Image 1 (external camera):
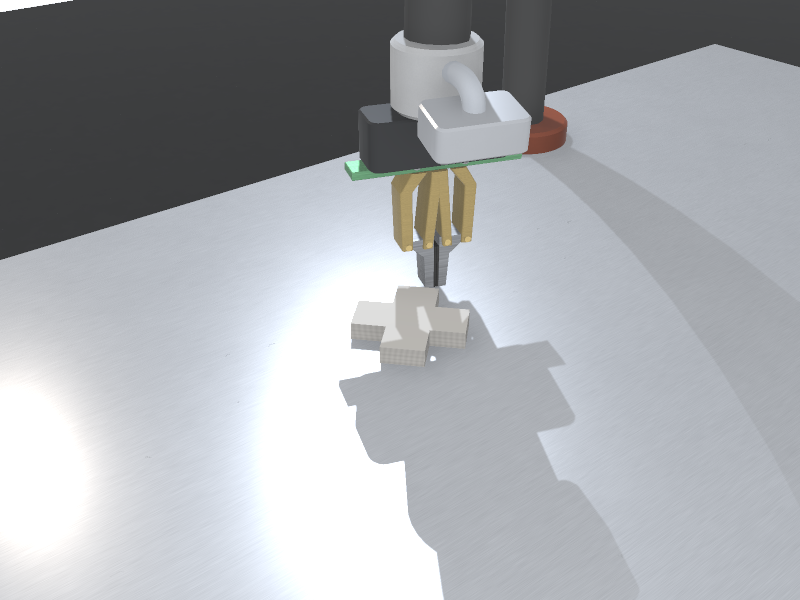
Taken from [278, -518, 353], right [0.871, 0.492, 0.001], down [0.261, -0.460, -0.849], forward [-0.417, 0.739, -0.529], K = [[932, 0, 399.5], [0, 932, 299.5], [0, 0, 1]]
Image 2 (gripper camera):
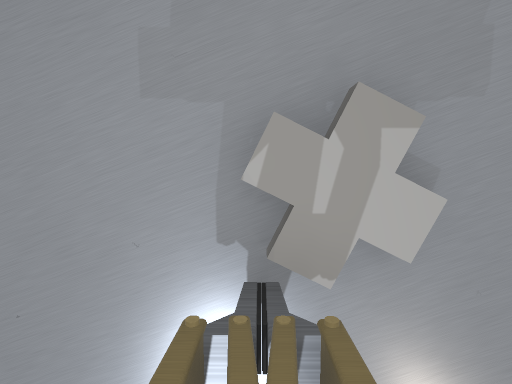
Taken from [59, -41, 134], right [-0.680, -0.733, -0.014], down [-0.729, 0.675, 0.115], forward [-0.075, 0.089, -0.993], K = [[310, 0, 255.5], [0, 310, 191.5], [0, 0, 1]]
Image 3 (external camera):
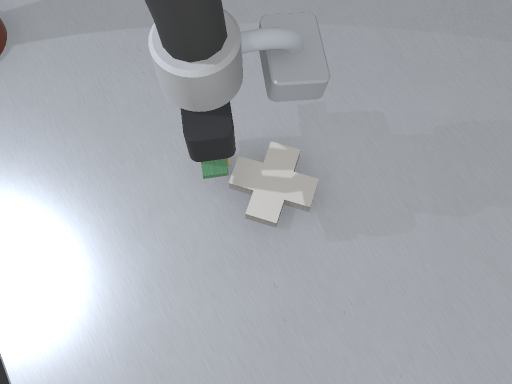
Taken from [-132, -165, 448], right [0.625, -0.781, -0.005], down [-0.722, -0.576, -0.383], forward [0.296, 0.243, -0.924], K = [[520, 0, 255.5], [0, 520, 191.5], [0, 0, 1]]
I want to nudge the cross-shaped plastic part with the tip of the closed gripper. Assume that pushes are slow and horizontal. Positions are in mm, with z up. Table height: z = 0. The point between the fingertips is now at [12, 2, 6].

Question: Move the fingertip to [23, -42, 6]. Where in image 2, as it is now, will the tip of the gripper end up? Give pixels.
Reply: [320, 215]

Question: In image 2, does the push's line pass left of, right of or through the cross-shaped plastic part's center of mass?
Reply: Through it

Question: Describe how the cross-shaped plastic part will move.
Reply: It slides along with almost no turn.

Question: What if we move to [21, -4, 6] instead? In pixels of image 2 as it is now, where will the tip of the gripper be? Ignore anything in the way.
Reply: [257, 278]
